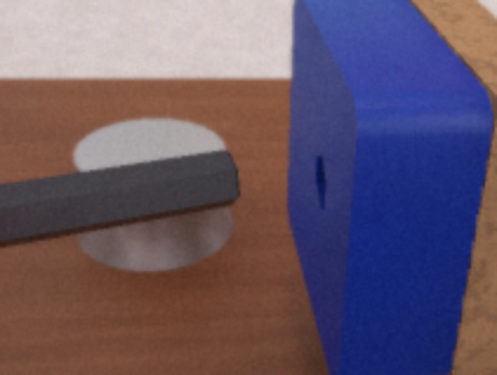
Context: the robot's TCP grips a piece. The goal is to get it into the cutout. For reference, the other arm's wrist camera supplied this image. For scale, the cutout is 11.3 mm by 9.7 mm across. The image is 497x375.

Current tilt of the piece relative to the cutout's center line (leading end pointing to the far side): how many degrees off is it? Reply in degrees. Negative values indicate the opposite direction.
11

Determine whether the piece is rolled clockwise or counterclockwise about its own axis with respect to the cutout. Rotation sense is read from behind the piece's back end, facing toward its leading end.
counterclockwise

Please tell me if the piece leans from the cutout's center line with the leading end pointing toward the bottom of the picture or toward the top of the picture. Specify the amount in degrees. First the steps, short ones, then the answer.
Leading end at (232, 177)
30 mm back along its center line: (54, 207)
If it were straight, that would be at (53, 185)
The difference has a component of 21.5 px toward the bottom of the picture
At about 6.05 px/mm, that's 21.5 / 6.05 = 3.6 mm
Its back end leans asin(3.6 / 30) = 7° that way, so its leading end points toward the top of the picture
So: up, 7 degrees

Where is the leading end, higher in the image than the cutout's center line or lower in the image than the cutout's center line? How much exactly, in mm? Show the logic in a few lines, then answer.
Leading end at (232, 177), cutout at (320, 182)
Gap along the axis ≈ 16.7 mm
Pushed straight in, it lands at (324, 173)
Its miss has a component of 9.7 px toward the top of the picture
Scale that way ≈ 5.43 px/mm
Offset = 9.7 / 5.43 = 1.8 mm
So: higher, 1.8 mm
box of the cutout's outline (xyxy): [315, 156, 325, 209]
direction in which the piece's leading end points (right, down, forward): [0.90, -0.17, 0.39]
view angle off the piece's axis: 75 degrees
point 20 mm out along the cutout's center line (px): (212, 188)
